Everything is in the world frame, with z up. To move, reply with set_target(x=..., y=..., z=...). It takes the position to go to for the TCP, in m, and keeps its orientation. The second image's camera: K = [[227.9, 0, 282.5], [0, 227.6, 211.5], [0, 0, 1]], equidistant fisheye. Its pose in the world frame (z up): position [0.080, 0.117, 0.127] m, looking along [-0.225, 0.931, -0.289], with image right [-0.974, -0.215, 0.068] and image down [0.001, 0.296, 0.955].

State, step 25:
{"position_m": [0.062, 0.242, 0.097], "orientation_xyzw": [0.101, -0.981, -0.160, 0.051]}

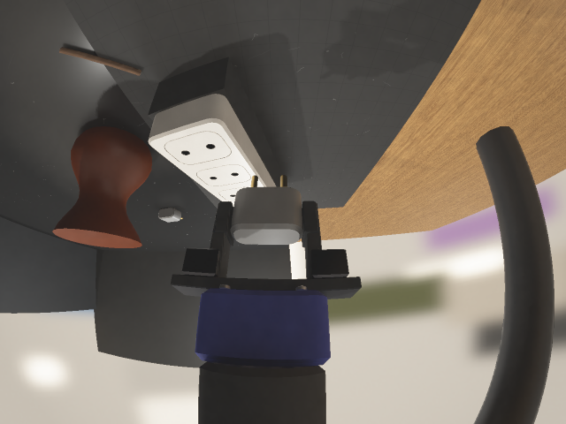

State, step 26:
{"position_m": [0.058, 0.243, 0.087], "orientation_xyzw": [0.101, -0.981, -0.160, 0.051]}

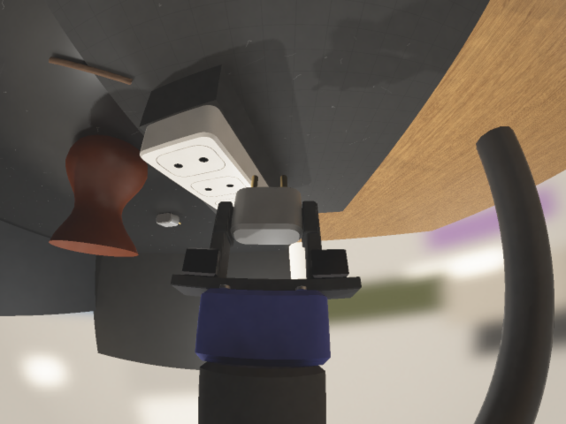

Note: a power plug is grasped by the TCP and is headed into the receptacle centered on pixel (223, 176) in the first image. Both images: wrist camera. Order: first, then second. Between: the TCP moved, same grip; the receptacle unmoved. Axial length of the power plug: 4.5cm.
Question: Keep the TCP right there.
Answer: set_target(x=0.058, y=0.243, z=0.087)
